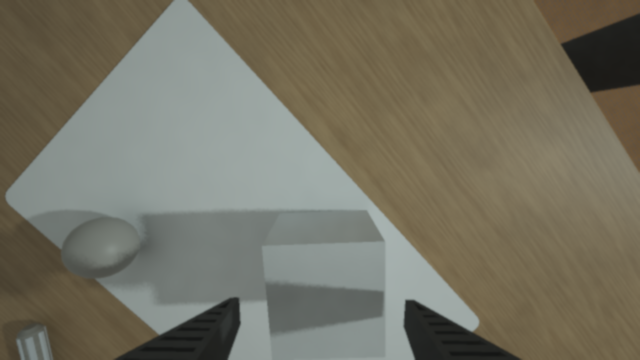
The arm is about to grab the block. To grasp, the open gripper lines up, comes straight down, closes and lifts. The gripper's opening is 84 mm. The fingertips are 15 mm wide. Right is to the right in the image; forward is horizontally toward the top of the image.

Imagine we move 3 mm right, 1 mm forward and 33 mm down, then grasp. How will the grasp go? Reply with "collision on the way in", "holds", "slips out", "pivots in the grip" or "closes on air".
holds

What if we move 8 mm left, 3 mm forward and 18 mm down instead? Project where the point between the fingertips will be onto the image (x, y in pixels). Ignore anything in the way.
(307, 285)

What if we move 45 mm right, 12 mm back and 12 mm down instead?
(401, 315)
